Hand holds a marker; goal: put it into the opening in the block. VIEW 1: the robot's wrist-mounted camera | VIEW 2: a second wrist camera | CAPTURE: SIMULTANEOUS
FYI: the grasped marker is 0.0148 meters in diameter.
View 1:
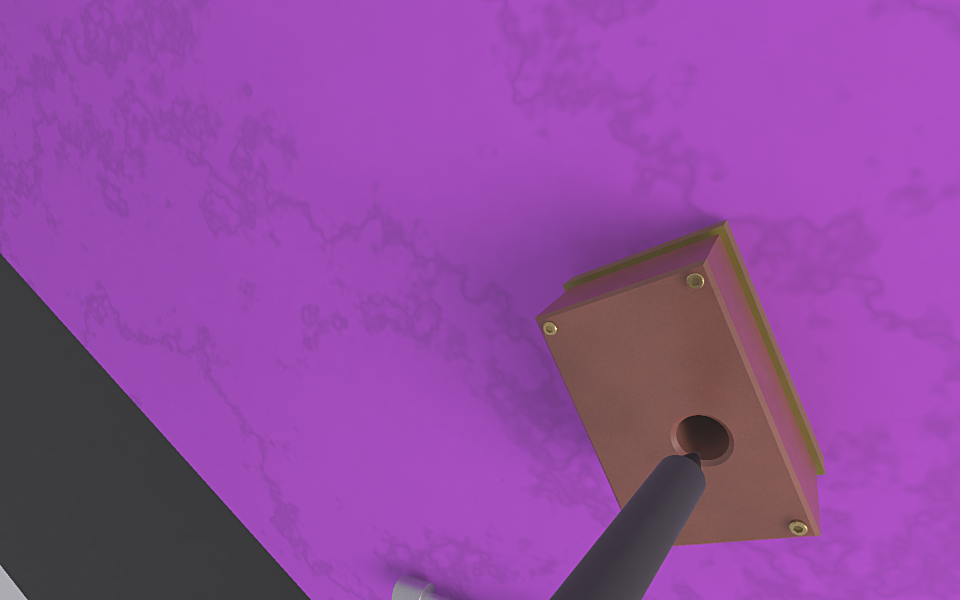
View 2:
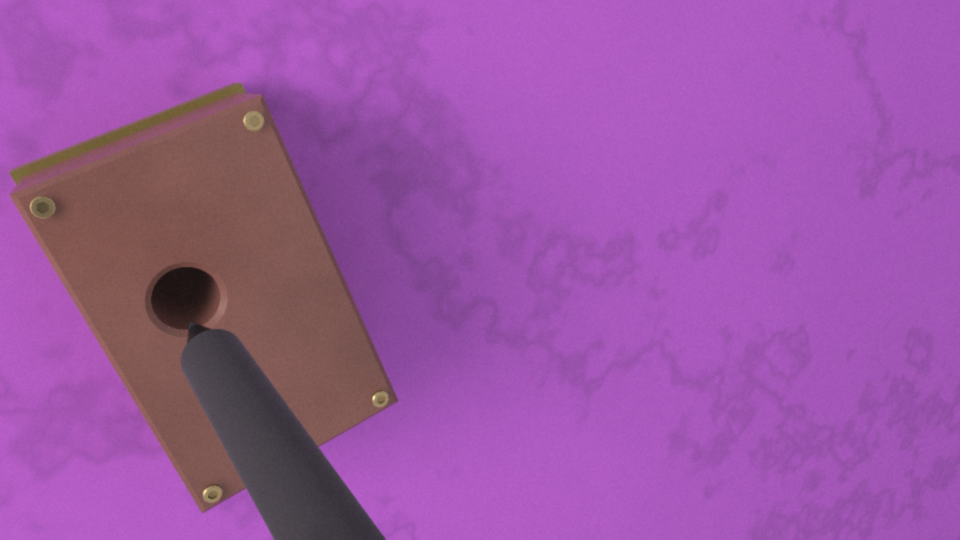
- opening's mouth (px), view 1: [701, 440]
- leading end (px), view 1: [697, 453]
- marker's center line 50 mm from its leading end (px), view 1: [649, 523]
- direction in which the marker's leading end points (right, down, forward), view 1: [0.57, -0.15, 0.81]
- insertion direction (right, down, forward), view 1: [0.46, -0.29, 0.84]
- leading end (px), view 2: [191, 324]
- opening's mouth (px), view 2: [187, 299]
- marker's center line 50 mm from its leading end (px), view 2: [250, 416]
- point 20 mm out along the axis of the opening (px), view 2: [195, 319]
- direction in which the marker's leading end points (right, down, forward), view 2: [-0.54, -0.33, 0.77]
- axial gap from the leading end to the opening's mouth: 14.1 mm
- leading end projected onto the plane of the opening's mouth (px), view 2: [186, 310]
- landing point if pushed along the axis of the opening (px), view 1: [702, 432]

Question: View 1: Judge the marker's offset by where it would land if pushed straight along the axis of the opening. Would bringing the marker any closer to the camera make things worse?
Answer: Yes

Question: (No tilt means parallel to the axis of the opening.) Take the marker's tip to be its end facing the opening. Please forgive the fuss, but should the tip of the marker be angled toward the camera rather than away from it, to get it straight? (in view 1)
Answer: Yes

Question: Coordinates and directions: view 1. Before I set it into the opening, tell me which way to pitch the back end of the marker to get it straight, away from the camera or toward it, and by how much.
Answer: Away from the camera by 6°

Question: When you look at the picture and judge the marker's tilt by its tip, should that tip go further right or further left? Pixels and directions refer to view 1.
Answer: The tip should go further left.

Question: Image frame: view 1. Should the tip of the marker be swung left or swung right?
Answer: It should be swung left.

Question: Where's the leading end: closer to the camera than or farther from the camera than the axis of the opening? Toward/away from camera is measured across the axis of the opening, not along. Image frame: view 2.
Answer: farther

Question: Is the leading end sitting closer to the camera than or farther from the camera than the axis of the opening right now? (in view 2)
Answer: farther

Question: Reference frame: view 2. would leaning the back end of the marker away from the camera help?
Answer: no

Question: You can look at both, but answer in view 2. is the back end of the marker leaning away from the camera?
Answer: yes

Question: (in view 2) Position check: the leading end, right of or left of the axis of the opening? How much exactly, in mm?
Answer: left, 1.3 mm

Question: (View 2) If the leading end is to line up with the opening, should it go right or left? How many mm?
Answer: right, 1.3 mm
